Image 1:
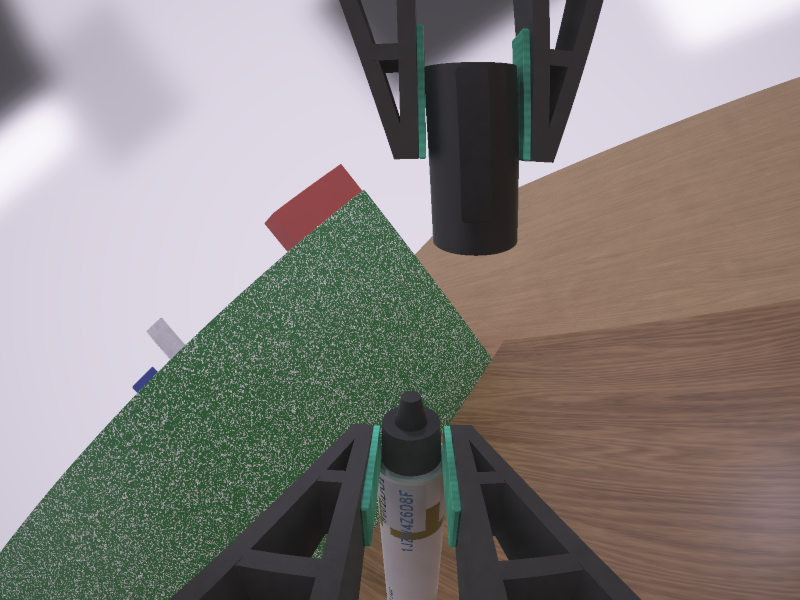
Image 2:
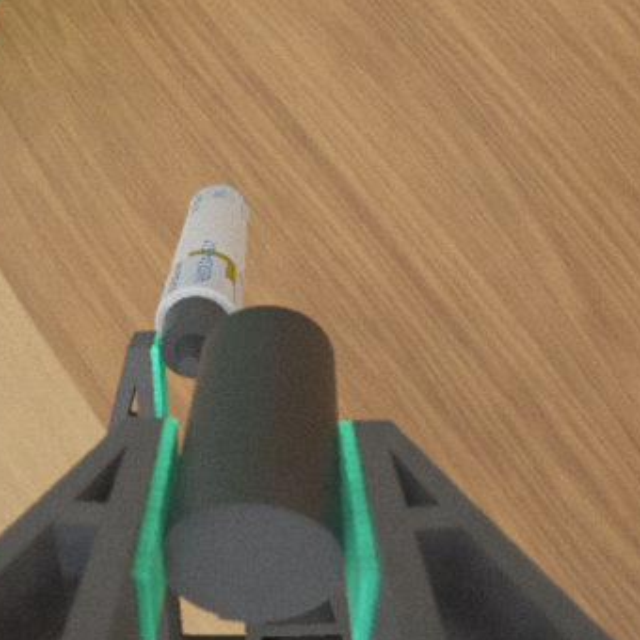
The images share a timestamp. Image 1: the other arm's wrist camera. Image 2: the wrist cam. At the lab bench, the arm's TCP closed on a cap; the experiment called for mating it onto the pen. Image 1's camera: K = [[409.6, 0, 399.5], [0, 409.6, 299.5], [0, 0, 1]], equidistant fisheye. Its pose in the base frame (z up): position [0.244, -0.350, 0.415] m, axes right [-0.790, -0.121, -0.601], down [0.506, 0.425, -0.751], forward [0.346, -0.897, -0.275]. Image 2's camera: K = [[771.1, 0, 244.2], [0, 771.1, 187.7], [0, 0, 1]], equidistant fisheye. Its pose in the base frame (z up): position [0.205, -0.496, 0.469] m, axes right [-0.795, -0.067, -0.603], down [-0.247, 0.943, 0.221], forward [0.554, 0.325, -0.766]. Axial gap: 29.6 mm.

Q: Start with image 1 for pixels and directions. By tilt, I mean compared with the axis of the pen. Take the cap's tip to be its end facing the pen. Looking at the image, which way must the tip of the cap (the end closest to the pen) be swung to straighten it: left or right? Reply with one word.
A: left
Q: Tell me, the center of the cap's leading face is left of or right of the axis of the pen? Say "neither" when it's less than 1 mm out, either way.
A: right
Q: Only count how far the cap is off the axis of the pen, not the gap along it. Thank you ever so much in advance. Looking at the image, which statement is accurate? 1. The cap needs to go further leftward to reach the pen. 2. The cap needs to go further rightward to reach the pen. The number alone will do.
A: 1
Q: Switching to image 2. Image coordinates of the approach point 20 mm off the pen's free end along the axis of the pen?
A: [179, 424]
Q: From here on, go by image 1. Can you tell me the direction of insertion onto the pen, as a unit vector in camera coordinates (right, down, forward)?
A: [0.02, 0.93, 0.37]
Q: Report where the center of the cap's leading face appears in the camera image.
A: [475, 240]
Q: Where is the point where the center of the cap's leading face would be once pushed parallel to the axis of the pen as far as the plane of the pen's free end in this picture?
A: [469, 356]
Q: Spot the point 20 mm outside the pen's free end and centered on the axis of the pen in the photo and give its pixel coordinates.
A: [409, 310]
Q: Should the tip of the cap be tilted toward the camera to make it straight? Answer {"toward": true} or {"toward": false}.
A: {"toward": true}
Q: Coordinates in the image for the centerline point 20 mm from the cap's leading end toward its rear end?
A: [473, 151]
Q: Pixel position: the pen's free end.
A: [410, 396]
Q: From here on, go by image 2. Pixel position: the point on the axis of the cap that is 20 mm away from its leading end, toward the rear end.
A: [260, 453]
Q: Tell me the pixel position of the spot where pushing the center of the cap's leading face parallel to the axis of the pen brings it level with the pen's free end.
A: [267, 282]
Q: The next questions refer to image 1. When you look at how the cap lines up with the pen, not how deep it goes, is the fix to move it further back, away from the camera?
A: No
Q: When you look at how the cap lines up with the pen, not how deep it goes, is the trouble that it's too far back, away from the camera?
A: Yes
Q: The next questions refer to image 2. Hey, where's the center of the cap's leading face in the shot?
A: [268, 361]
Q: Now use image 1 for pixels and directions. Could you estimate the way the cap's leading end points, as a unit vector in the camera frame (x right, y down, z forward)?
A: [0.07, 0.88, 0.46]
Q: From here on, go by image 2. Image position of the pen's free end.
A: [189, 367]
